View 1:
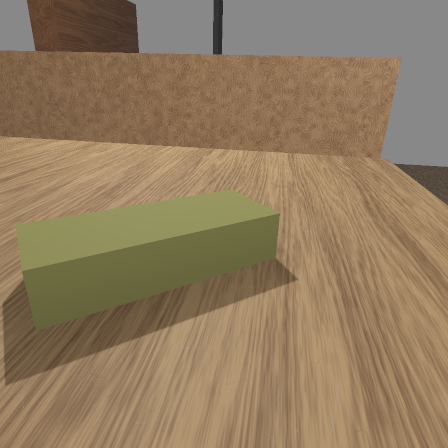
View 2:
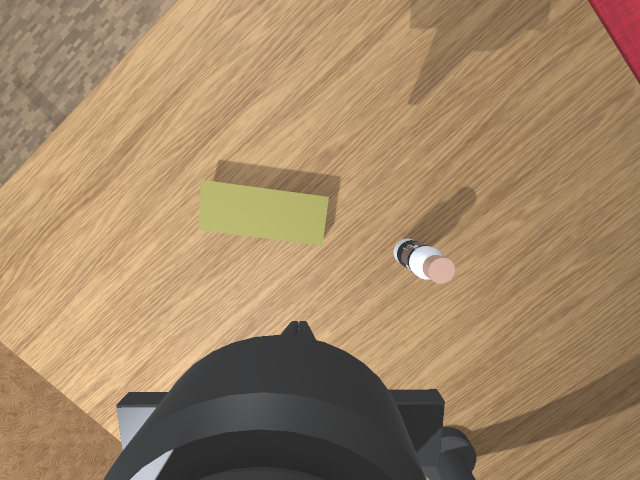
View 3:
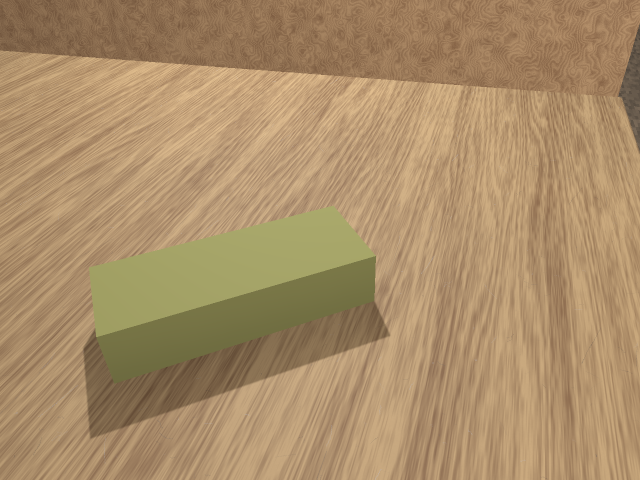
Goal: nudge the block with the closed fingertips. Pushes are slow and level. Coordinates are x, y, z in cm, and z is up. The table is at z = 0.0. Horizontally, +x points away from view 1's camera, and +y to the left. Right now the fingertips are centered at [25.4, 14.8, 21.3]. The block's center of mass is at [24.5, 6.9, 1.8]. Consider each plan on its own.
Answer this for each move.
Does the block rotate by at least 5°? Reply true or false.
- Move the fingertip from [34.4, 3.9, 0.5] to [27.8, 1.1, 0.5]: true
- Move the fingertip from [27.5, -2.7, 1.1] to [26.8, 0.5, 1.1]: false
